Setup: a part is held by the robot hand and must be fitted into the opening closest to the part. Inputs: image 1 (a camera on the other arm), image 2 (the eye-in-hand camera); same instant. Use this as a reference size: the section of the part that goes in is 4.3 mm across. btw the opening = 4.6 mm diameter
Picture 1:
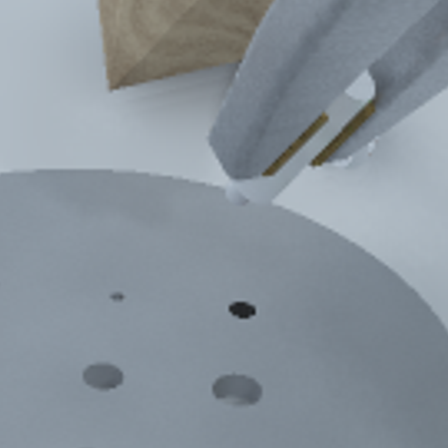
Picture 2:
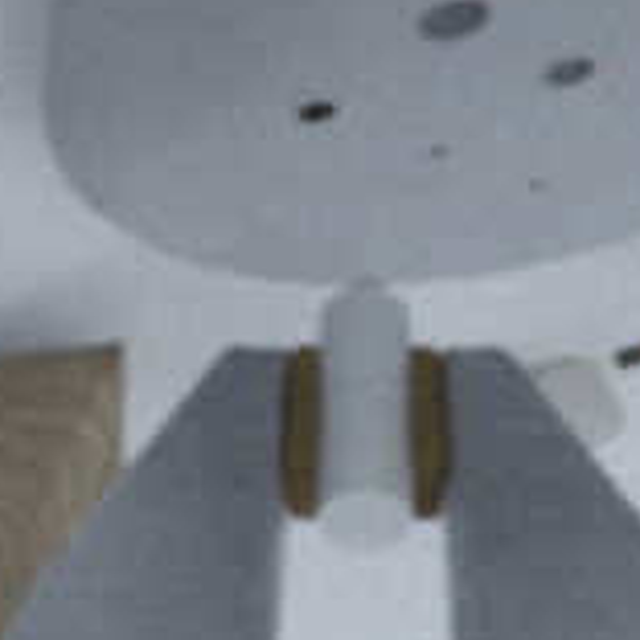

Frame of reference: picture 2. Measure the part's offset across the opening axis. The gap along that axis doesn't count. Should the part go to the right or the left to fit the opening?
It should go to the left.
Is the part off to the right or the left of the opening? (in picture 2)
It's off to the right.
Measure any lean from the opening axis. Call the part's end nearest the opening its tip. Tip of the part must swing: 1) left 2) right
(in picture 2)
1
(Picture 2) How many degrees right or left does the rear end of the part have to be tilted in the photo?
7° right.
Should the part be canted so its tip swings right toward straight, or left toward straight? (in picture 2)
Left
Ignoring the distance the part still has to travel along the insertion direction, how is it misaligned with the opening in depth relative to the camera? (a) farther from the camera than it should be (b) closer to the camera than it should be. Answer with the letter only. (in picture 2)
a
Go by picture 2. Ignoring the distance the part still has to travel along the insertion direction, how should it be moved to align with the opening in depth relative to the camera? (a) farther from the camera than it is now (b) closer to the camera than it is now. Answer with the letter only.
b
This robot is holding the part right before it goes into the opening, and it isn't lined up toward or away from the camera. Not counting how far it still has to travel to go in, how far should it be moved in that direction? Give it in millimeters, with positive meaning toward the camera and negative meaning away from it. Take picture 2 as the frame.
+3 mm
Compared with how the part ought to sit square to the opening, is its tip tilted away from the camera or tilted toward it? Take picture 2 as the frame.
Away from the camera
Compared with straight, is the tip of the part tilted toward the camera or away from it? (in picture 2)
The tip is tilted 31° away from the camera.
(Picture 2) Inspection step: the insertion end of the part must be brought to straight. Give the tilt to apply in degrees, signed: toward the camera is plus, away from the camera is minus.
31°
